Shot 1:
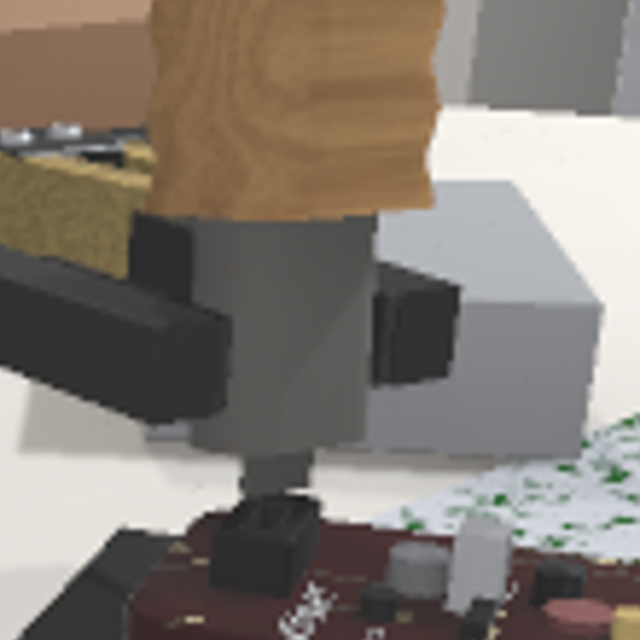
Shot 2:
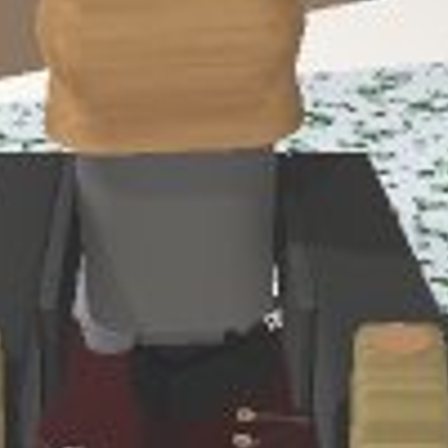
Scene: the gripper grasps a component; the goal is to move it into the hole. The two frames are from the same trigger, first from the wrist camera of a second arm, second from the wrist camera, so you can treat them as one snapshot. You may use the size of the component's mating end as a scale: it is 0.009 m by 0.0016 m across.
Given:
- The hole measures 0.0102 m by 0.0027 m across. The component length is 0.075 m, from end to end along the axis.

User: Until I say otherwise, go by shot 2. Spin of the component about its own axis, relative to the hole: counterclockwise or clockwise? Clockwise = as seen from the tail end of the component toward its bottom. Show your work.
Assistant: Across its bottom, its midline runs from (142, 341) to (220, 337)
Matched to the hole, that would run from (150, 355) to (212, 324)
So it's rolled about 36° clockwise
=> Clockwise

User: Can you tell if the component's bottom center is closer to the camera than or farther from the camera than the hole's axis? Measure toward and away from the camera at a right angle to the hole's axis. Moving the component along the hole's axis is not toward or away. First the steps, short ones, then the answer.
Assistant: Shot 2: bottom at (181, 339), hole at (204, 340)
Shot 1: bottom at (275, 491), hole at (269, 512)
Let g be the gap along the axis, d the offset away from shot 2's camera, and s the offset to the right in shot 2
s ≈ -2.5 mm
In shot 2 it looks 0.0 mm out along the axis: 0.87 g + 0.5 d = 0.0
In shot 1 it looks 2.4 mm out along the axis: 0.95 g - 0.25 d - 0.21 s = 2.4
Solving: g = 1.4 mm, d = -2.4 mm
=> Closer

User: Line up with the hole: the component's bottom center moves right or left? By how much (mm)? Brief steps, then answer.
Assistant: Bottom at (181, 339), hole at (204, 340)
Gap along the axis ≈ 1.3 mm
Pushed straight in, it lands at (181, 350)
Its miss has a component of 23.1 px left
Scale that way ≈ 9.09 px/mm
Offset = 23.1 / 9.09 = 2.5 mm
=> 2.5 mm right

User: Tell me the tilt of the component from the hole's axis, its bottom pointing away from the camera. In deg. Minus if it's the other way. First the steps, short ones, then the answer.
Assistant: If it were straight, the component would be seen about 60° from end-on
It's seen about 53° from end-on
Its tail end leans 60 - 53 = 7° closer to the camera, so its bottom points farther from the camera
=> 7

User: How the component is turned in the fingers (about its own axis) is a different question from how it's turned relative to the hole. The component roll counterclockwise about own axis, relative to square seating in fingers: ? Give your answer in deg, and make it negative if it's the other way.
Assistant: 2
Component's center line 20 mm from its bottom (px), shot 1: (282, 308)
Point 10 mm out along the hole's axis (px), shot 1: (278, 424)
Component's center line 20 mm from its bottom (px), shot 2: (176, 182)
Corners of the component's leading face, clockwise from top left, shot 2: (142, 337), (220, 333), (221, 342), (142, 346)
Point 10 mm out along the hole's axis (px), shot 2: (205, 259)
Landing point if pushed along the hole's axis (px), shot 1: (274, 503)
